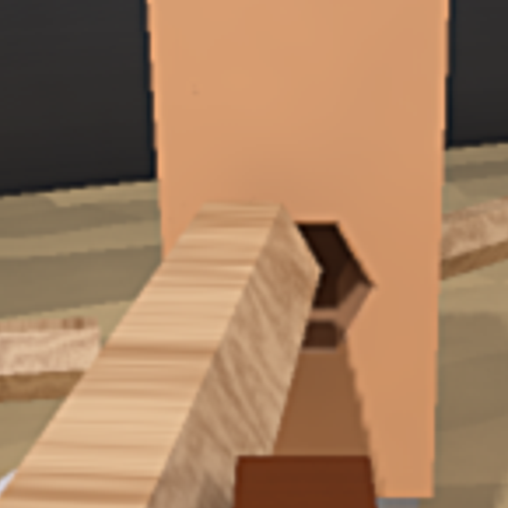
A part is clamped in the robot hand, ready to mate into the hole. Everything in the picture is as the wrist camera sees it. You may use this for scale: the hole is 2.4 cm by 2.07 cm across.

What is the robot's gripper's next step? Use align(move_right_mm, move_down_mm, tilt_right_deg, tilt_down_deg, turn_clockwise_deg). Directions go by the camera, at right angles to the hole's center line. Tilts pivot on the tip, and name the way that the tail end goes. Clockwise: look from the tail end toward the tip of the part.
align(8.0, 6.5, 3, 0, -1)
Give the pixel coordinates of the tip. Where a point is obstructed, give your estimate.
(244, 268)
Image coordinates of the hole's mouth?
(299, 289)
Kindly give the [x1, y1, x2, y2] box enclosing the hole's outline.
[230, 224, 368, 350]
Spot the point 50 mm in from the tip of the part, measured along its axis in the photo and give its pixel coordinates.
(196, 371)
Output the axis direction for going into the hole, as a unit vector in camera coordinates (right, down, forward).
[0.05, -0.45, 0.89]
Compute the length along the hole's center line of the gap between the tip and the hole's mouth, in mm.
12.3 mm
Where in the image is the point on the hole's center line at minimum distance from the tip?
(296, 310)
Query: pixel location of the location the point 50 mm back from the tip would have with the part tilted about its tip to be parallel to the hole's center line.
(215, 374)
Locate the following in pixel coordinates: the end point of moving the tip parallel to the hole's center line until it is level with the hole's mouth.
(250, 249)
